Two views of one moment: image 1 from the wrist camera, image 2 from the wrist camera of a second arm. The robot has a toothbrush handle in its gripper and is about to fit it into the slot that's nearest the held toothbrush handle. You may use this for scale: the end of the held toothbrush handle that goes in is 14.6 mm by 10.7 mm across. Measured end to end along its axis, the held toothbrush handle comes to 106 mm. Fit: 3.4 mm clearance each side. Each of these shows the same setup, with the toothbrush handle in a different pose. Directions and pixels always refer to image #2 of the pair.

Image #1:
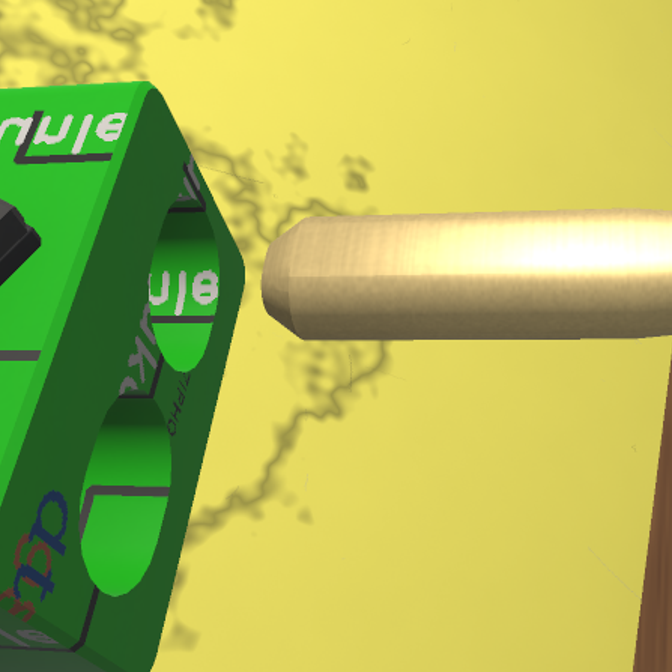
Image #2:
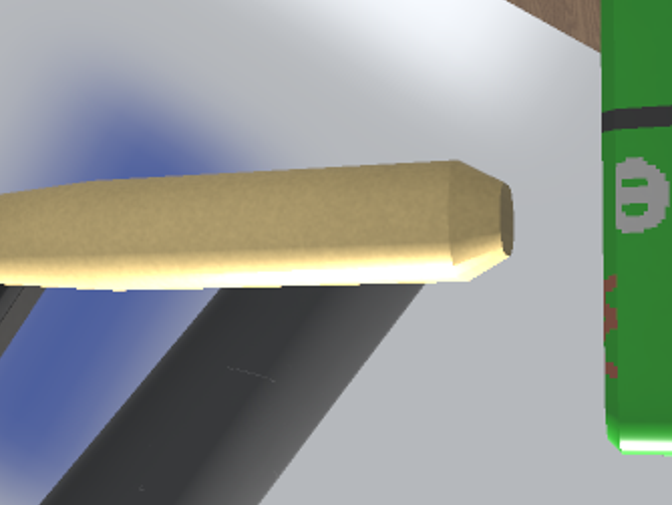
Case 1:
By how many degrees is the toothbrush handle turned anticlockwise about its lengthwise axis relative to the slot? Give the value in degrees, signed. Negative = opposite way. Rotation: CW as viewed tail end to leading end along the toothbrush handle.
0
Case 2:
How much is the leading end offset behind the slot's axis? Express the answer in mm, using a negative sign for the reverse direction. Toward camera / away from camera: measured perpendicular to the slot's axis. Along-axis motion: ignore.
-2
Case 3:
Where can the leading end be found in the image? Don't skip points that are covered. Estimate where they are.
(507, 219)
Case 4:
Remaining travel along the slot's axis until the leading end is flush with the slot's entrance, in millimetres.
11 mm

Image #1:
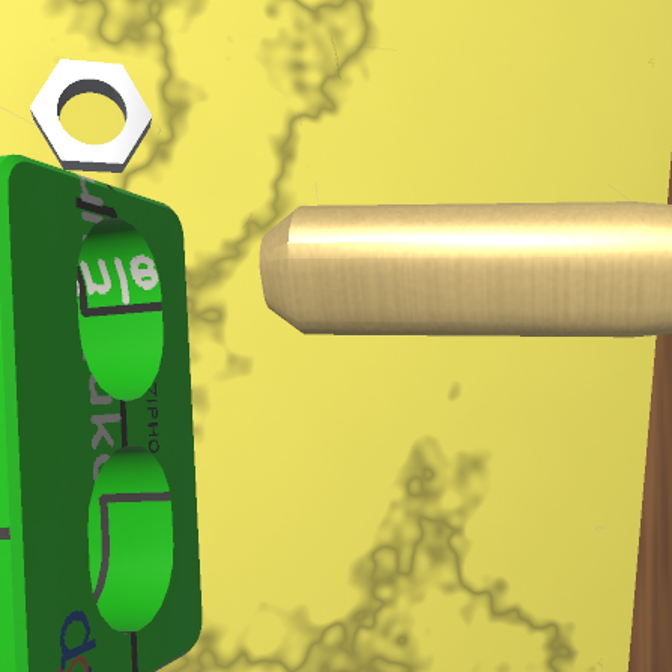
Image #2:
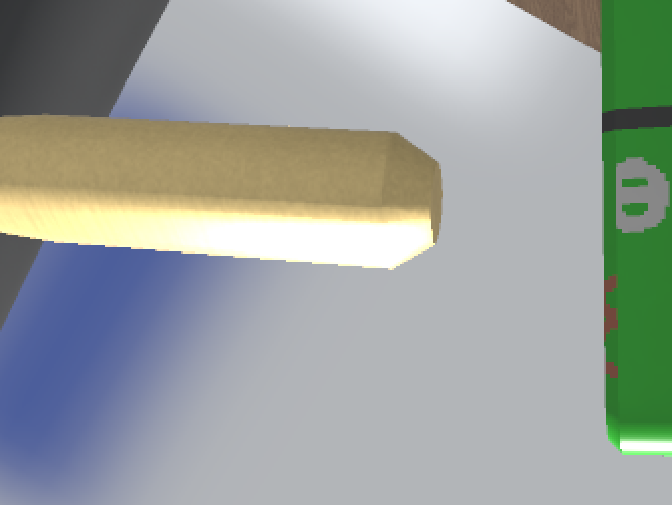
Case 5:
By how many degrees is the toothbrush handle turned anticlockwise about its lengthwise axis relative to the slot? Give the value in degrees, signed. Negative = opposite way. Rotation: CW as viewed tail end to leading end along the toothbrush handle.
30
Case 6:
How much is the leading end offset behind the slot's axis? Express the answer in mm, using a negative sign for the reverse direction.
3
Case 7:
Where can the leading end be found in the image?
(436, 204)
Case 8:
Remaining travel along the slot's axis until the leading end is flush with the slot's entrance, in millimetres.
19 mm

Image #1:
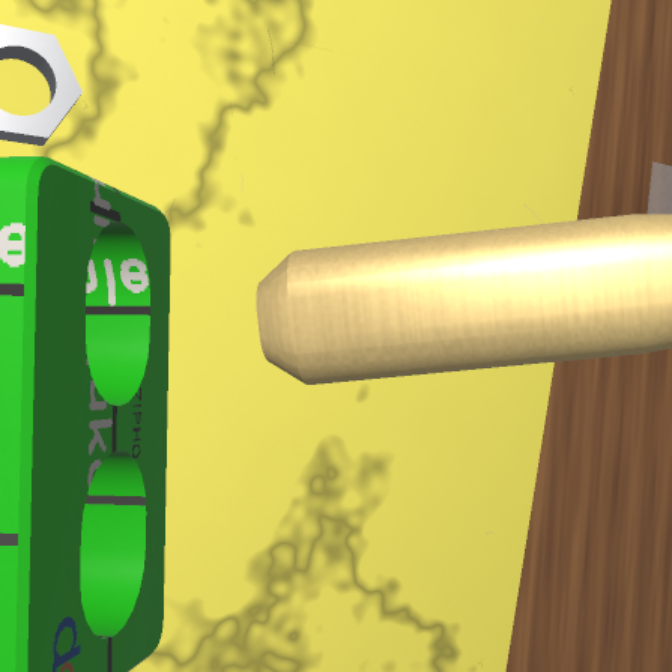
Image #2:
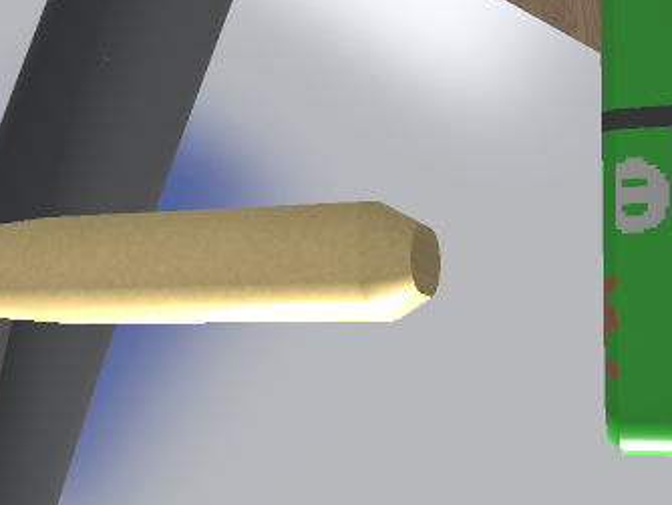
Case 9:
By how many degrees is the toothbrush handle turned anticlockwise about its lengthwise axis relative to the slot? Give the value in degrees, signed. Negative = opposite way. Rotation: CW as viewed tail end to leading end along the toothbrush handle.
5
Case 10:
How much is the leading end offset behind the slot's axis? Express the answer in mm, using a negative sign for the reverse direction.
-2
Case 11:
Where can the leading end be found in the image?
(426, 260)
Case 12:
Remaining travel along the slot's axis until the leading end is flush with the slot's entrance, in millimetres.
19 mm
